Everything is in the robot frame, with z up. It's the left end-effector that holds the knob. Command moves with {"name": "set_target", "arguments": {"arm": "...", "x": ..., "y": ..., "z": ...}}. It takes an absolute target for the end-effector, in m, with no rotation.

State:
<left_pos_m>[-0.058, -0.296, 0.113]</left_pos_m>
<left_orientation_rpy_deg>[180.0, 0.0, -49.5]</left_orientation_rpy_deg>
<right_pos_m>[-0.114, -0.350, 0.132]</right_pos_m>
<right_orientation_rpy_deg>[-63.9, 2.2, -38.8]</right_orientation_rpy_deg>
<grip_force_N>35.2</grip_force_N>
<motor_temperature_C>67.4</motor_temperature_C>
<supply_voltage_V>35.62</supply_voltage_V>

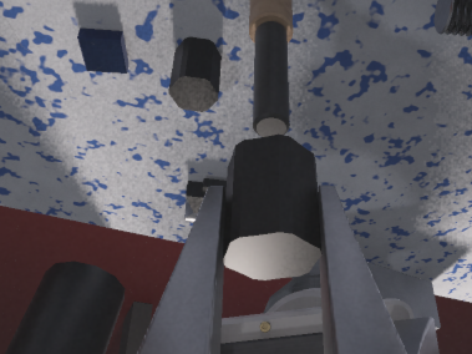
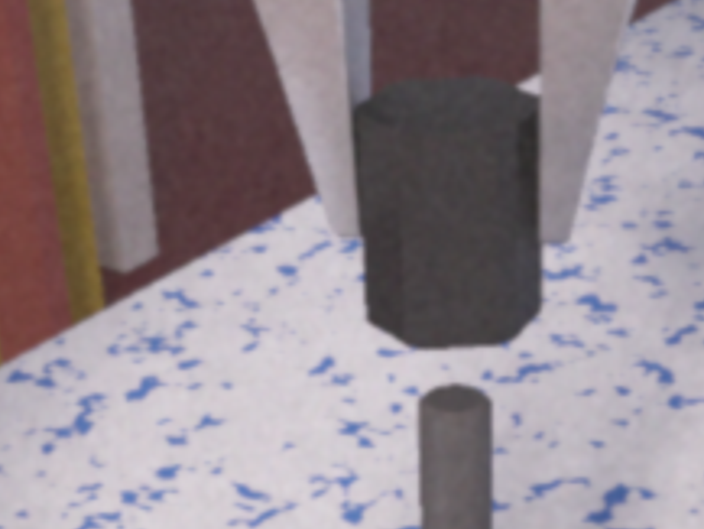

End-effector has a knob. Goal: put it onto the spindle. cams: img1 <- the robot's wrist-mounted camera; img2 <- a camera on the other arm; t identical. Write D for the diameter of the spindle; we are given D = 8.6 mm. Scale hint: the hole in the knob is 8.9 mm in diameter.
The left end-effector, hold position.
{"name": "set_target", "arguments": {"arm": "left", "x": -0.058, "y": -0.296, "z": 0.113}}
